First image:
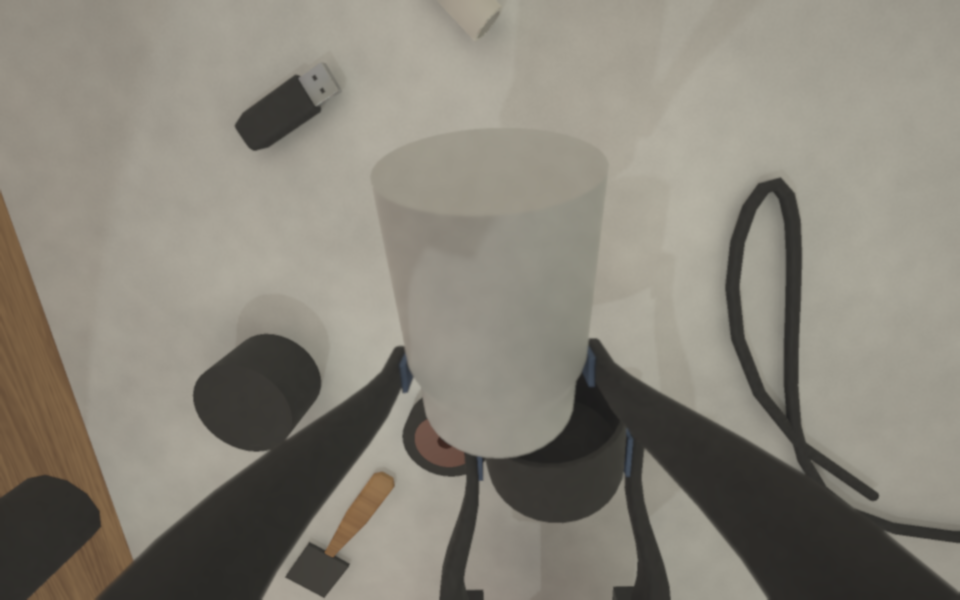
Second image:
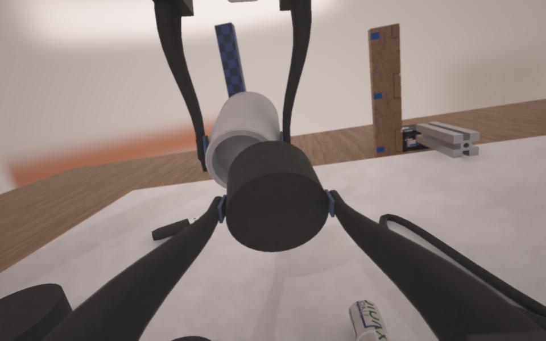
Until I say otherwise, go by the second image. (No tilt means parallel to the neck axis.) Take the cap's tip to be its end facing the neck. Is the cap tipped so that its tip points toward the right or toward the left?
Its tip points toward the left.
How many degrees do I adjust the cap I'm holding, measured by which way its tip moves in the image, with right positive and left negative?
6°
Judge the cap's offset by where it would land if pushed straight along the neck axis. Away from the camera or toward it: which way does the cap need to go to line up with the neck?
toward
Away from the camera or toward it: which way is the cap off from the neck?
away
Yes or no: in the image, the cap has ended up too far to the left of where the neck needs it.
No
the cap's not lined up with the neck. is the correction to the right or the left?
to the left
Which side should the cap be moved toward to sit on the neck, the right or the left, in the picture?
left
